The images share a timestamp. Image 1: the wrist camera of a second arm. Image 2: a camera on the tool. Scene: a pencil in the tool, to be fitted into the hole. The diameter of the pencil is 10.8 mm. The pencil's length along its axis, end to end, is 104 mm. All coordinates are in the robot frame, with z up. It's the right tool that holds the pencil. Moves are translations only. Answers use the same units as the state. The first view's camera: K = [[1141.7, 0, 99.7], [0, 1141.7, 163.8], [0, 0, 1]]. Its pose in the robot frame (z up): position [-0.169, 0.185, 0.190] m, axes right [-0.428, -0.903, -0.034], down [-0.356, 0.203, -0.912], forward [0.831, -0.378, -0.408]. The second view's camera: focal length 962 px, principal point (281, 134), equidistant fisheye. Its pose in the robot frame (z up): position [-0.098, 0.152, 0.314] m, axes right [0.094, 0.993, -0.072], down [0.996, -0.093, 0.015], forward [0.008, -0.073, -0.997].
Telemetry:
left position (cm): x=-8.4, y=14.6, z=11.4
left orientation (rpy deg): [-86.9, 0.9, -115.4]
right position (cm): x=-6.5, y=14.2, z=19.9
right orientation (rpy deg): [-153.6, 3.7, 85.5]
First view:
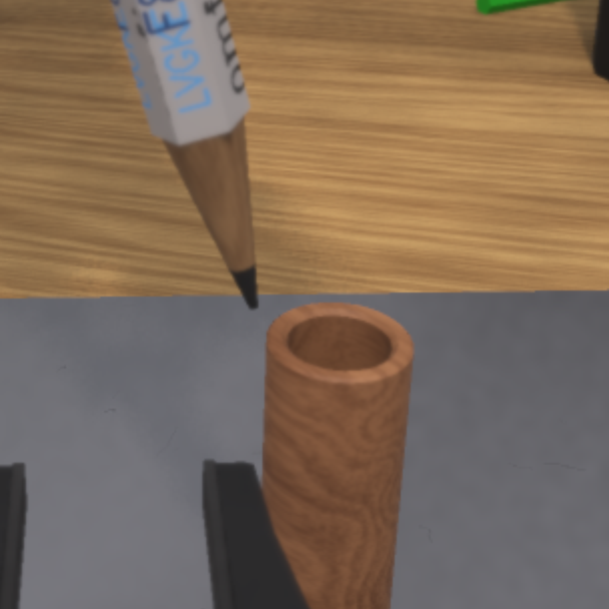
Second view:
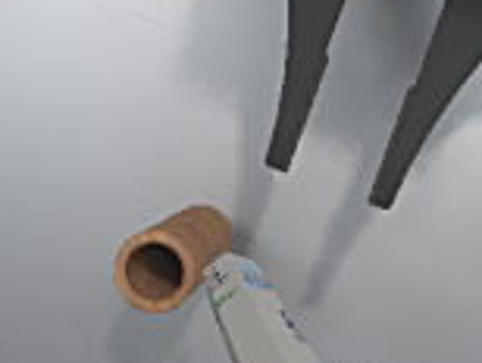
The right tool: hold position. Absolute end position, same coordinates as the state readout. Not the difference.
x=-6.5, y=14.2, z=19.9
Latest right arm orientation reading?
[-153.6, 3.7, 85.5]
